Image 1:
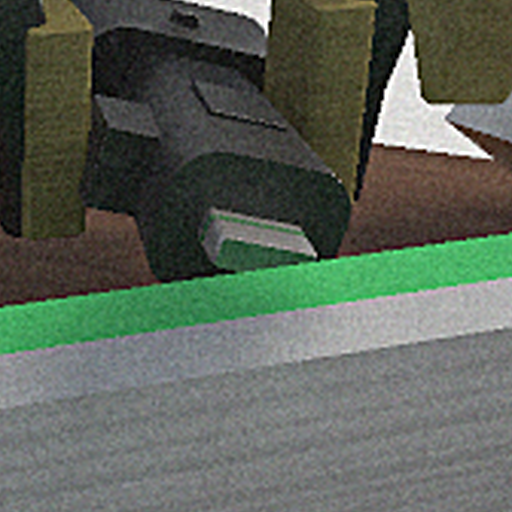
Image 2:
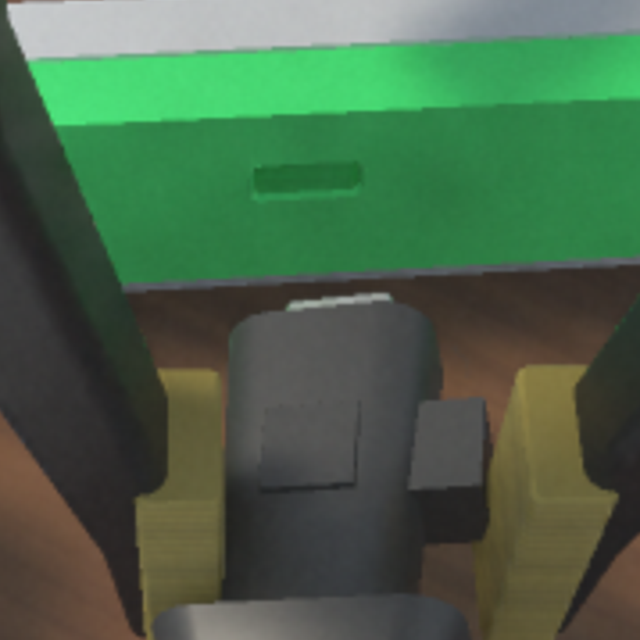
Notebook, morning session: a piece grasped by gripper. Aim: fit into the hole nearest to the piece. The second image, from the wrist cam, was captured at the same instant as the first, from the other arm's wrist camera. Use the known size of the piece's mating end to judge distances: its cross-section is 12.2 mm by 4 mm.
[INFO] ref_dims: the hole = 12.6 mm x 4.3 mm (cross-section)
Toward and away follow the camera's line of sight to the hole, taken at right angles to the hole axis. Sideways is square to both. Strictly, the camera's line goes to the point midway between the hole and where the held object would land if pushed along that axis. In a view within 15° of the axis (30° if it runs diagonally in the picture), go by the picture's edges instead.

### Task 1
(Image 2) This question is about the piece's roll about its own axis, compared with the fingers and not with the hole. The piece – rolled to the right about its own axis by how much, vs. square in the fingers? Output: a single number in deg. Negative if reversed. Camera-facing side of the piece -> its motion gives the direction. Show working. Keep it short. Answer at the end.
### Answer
Across its tip, its midline runs from [291, 314] to [391, 303]
Square in the fingers, that would run from [290, 304] to [392, 313]
So it's rolled about 16° to the left
Final answer: -16
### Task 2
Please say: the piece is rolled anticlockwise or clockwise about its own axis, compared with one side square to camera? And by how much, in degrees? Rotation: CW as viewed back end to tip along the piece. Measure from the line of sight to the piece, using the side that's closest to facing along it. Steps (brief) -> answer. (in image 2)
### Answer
Across its tip, its midline runs from [291, 314] to [391, 303]
Square to the camera, that would run from [290, 305] to [392, 312]
So it's rolled about 14° anticlockwise
Final answer: 14° anticlockwise
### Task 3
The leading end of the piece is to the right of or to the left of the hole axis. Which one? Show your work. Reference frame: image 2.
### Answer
Tip at [341, 308], hole at [307, 181]
Gap along the axis ≈ 18.8 mm
Pushed straight in, it lands at [324, 181]
Its miss has a component of 17.1 px to the right
Scale that way ≈ 8.52 px/mm
Offset = 17.1 / 8.52 = 2.0 mm
Final answer: right
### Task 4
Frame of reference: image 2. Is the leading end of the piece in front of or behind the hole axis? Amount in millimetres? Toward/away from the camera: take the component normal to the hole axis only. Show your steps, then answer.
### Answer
Image 2: tip at [341, 308], hole at [307, 181]
Image 1: tip at [265, 261], hole at [359, 338]
Let g be the gap along the axis, d the offset away from image 2's camera, and s the offset to the right in image 2
s ≈ 2.0 mm
In image 2 it looks 13.8 mm out along the axis: 0.72 g + 0.69 d - 0.01 s = 13.8
In image 1 it looks 13.5 mm out along the axis: 0.66 g - 0.47 d + 0.58 s = 13.5
Solving: g = 18.9 mm, d = 0.3 mm
Final answer: 0.3 mm behind
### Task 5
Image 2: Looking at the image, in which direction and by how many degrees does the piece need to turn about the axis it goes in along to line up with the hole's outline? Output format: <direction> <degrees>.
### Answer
clockwise 16
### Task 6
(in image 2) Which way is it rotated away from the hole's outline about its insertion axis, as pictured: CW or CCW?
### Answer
CCW
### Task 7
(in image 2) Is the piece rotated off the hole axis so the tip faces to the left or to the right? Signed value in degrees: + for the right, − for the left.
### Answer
10
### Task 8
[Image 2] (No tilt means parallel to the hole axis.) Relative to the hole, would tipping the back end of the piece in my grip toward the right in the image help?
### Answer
Yes
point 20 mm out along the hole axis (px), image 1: [277, 253]
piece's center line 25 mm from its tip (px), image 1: [214, 170]
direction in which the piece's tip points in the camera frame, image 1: [0.11, 0.47, -0.87]
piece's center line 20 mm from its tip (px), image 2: [329, 457]
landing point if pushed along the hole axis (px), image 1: [341, 341]
